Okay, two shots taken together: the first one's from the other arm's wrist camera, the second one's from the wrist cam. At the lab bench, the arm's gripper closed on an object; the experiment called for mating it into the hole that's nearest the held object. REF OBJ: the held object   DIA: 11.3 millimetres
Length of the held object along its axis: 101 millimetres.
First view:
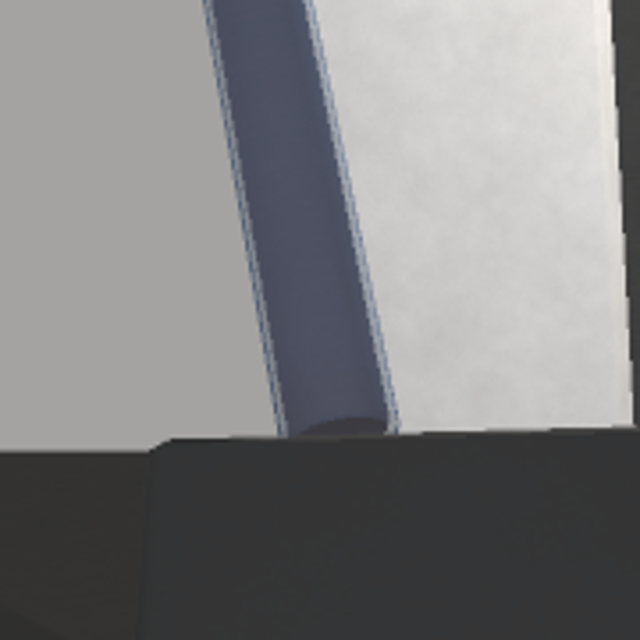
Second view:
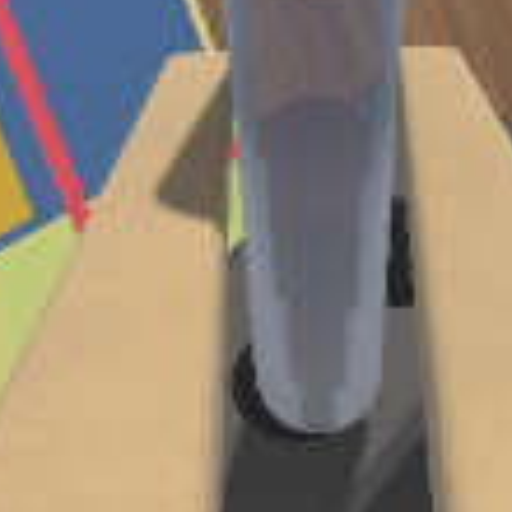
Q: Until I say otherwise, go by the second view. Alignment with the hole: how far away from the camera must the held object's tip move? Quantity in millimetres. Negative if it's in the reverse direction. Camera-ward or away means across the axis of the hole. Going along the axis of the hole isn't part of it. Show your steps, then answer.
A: The second view: tip at (318, 373), hole at (295, 383)
The first view: tip at (341, 443), hole at (341, 496)
Let g be the gap along the axis, d the offset away from the second view's camera, and s the offset to the right in the second view
s ≈ 2.1 mm
In the second view it looks 0.7 mm out along the axis: 0.46 g + 0.89 d - 0.01 s = 0.7
In the first view it looks 4.9 mm out along the axis: 0.84 g - 0.3 d + 0.45 s = 4.9
Solving: g = 4.2 mm, d = -1.4 mm
=> 1.4

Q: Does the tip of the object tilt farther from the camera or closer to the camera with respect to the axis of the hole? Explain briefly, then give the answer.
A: If it were straight, the object would be seen about 28° from end-on
It's seen about 16° from end-on
Its back end leans 28 - 16 = 12° closer to the camera, so its tip points farther from the camera
=> Farther

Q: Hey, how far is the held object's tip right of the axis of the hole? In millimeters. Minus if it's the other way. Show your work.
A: Tip at (318, 373), hole at (295, 383)
Gap along the axis ≈ 4.2 mm
Pushed straight in, it lands at (318, 395)
Its miss has a component of 22.8 px right
Scale that way ≈ 10.85 px/mm
Offset = 22.8 / 10.85 = 2.1 mm
=> 2.1
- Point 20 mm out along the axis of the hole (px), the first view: (342, 324)
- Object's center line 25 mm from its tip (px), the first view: (299, 221)
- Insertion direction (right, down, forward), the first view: [0.02, 0.81, -0.58]
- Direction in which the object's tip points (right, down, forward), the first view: [0.18, 0.87, -0.47]
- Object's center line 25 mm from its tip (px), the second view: (317, 289)
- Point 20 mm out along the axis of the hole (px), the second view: (290, 273)
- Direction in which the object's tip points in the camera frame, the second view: [0.03, 0.47, 0.88]
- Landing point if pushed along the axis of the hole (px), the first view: (341, 481)

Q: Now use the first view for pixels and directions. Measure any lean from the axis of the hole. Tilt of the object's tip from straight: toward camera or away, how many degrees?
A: Away, 7°

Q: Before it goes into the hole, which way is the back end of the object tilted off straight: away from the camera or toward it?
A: The back end is tilted 7° toward the camera.

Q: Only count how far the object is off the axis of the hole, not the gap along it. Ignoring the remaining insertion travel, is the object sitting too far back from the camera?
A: No.
